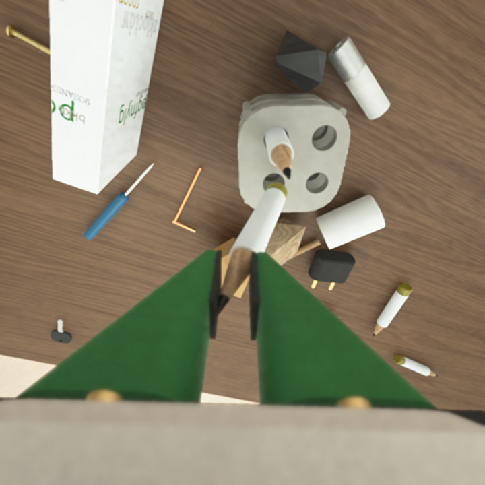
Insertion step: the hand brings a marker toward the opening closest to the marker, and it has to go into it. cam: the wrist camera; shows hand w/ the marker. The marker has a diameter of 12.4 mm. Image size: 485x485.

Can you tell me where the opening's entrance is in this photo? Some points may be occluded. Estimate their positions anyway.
(273, 184)
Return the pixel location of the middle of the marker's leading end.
(277, 191)
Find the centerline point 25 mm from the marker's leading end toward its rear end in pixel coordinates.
(267, 211)
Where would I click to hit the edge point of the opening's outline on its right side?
(284, 181)
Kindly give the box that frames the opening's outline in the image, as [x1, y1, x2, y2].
[262, 173, 284, 194]
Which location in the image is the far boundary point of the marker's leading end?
(278, 199)
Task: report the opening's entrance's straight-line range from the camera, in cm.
17.3 cm
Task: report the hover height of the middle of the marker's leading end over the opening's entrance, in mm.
17.8
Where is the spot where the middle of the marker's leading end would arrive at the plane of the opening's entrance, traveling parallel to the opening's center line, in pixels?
(274, 179)
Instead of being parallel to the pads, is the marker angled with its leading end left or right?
right
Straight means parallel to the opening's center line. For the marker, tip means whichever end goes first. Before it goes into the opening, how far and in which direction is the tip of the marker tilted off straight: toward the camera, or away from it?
6° away from the camera
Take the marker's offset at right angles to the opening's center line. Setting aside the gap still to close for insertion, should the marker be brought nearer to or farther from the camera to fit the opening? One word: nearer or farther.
farther
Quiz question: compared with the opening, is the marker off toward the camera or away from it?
Toward it
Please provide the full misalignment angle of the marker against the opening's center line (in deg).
17
